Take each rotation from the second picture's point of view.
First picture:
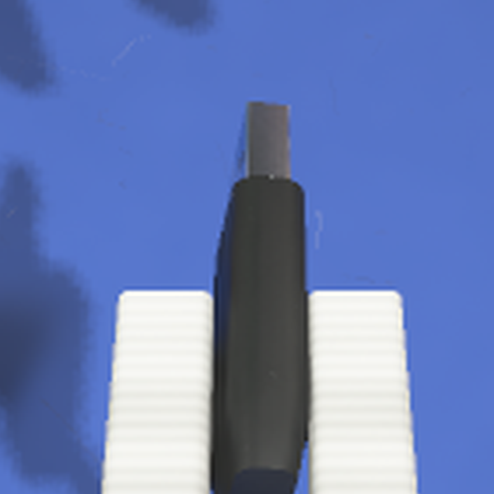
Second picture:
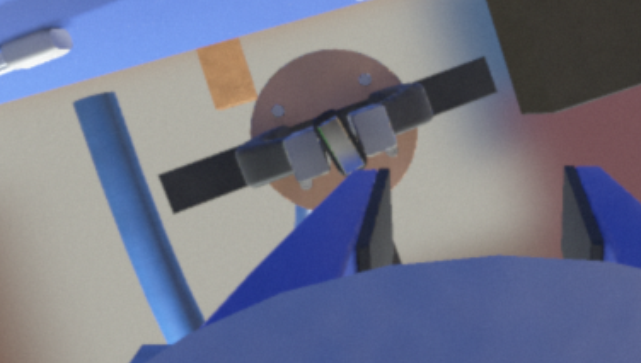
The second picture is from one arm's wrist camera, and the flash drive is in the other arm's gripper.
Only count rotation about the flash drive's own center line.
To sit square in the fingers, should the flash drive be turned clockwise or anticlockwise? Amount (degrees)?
Clockwise, 10°
